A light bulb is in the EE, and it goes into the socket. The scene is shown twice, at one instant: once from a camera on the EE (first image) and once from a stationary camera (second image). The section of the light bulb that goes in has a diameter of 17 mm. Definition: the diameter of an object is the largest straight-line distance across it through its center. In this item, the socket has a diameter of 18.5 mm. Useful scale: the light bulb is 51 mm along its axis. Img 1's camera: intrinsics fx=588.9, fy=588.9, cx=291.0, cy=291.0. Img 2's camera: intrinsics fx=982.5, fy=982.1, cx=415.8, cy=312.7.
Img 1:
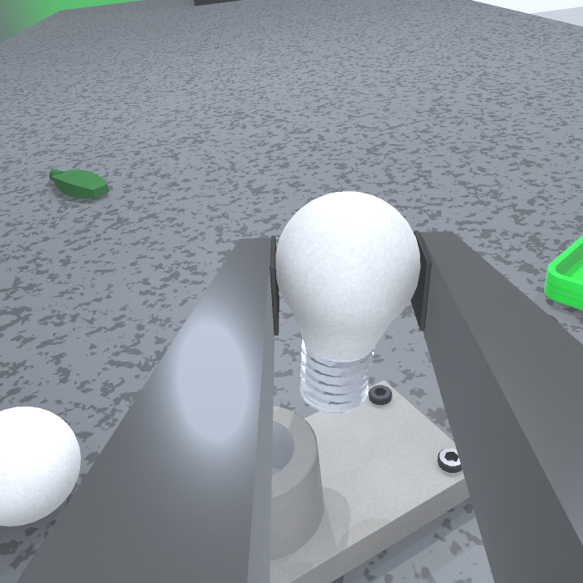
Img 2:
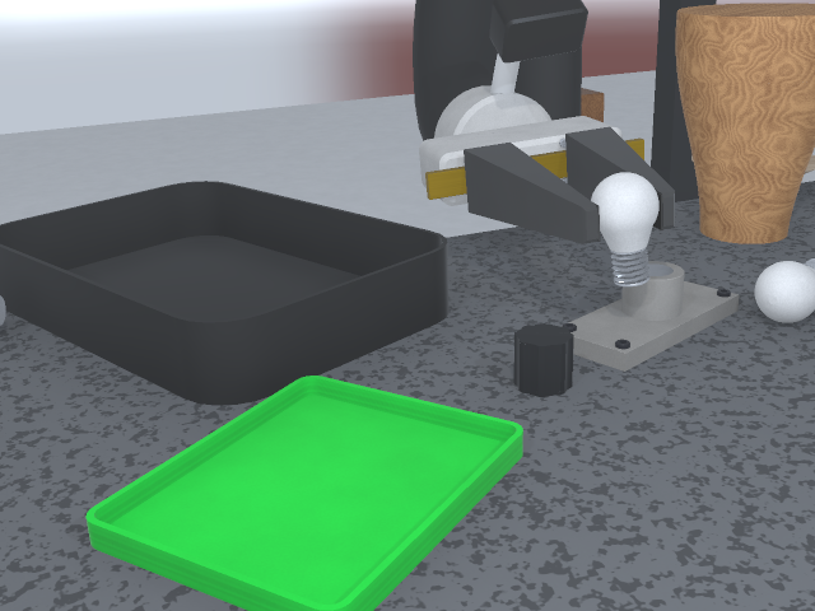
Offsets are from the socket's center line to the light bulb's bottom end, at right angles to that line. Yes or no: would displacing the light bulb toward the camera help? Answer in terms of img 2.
No
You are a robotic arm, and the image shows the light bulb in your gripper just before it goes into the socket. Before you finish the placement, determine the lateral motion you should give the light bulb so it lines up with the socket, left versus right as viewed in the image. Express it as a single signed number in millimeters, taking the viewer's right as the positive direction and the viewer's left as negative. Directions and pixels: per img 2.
+9.7 mm
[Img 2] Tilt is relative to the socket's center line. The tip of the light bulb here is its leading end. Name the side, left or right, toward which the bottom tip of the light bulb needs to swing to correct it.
left
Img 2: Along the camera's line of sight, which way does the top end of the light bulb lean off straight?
Toward the camera
